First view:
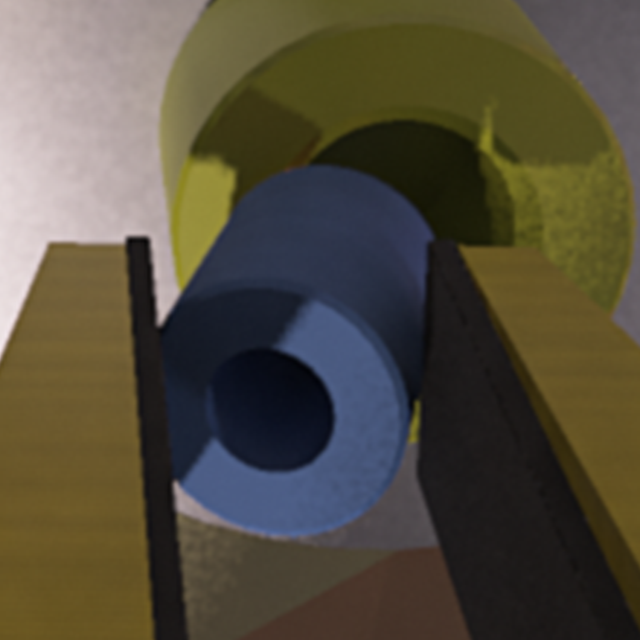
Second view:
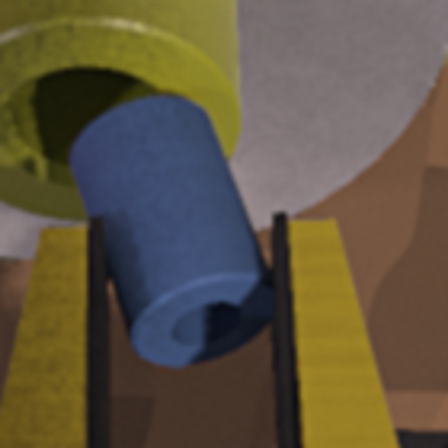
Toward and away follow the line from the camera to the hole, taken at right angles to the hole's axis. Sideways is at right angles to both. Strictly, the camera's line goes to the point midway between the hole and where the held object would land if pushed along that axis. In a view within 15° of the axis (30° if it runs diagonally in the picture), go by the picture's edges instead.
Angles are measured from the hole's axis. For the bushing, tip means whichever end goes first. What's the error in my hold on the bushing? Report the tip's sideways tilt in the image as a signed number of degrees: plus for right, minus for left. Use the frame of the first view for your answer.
13°

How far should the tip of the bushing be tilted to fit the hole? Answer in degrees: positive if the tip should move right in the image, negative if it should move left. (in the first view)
-13°

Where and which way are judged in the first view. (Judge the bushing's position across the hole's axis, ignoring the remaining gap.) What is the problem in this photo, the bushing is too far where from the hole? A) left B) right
A

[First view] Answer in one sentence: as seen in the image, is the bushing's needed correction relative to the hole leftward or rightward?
Its needed correction is rightward.

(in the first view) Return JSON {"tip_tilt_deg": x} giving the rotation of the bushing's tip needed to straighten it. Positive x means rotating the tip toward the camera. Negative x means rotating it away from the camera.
{"tip_tilt_deg": 10}

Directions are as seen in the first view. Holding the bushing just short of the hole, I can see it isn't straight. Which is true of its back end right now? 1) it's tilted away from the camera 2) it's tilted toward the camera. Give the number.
2
